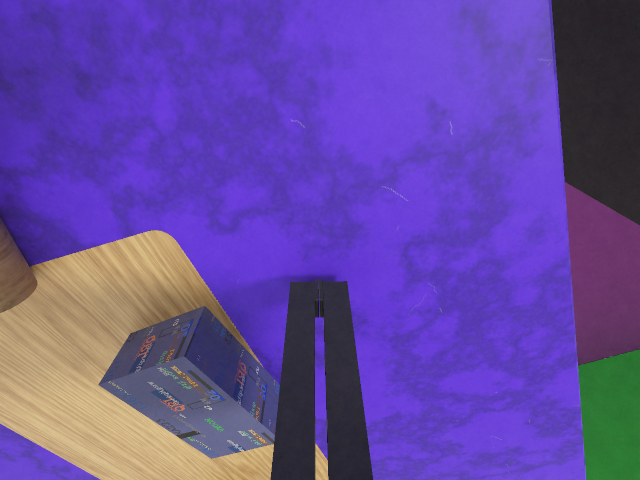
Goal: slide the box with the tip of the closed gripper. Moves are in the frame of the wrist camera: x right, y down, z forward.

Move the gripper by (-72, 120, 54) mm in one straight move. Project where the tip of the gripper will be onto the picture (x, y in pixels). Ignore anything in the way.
(212, 452)

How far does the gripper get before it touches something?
About 60 mm
